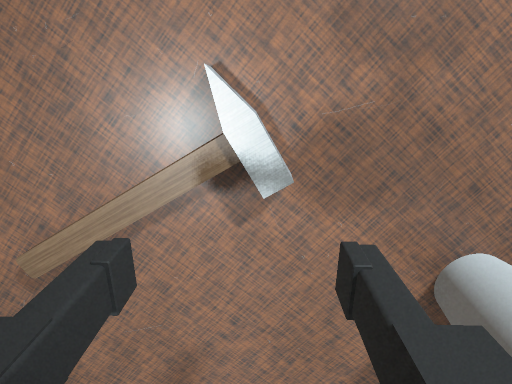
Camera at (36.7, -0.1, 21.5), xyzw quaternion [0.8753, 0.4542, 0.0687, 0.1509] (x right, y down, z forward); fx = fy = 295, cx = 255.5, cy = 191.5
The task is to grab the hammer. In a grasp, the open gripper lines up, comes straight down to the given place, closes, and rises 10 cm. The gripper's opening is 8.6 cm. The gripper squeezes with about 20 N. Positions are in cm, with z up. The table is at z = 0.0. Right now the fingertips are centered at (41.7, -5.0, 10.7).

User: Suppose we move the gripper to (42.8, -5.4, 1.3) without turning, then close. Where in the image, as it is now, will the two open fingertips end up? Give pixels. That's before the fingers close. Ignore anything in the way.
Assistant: (191, 205) and (308, 206)

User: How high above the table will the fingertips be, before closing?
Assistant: 1.3 cm

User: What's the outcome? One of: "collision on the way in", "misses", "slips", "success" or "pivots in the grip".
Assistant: collision on the way in

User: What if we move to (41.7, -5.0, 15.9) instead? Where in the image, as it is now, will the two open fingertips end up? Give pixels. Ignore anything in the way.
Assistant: (53, 372) and (386, 379)

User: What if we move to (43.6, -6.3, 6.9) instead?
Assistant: (166, 259) and (316, 261)

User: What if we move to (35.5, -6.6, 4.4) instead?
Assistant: (85, 140) and (232, 142)

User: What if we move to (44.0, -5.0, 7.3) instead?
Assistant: (187, 257) and (342, 259)

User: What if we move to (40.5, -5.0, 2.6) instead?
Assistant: (170, 182) and (298, 184)

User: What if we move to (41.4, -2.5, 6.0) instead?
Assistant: (197, 190) and (352, 192)

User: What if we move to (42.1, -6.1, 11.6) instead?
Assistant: (110, 293) and (322, 297)

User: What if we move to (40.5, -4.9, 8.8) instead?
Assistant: (134, 219) and (315, 221)
